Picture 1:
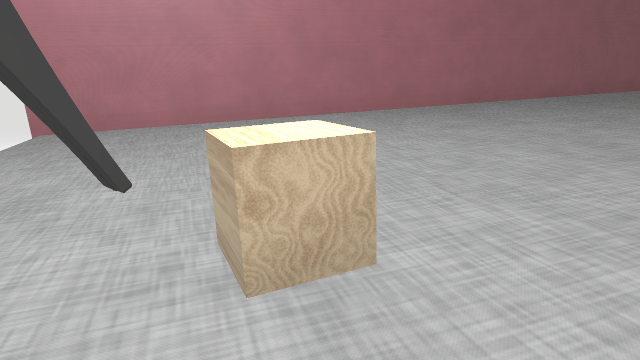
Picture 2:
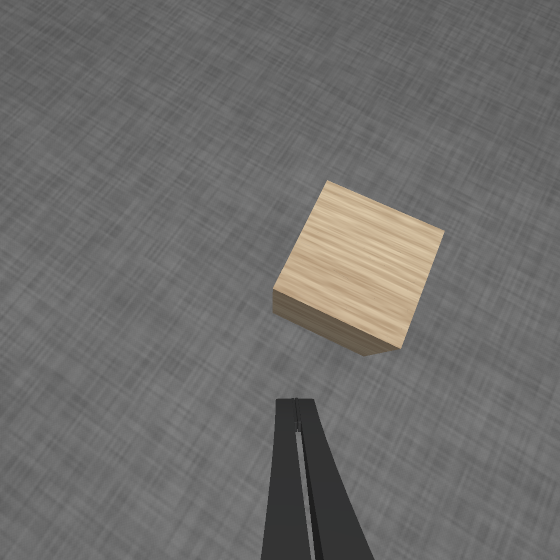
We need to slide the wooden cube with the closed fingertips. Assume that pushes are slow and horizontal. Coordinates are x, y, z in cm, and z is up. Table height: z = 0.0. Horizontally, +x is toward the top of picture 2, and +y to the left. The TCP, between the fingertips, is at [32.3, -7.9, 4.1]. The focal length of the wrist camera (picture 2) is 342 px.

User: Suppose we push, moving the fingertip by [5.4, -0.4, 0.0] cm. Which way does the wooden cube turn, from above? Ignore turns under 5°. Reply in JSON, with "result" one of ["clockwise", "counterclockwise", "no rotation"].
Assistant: {"result": "clockwise"}
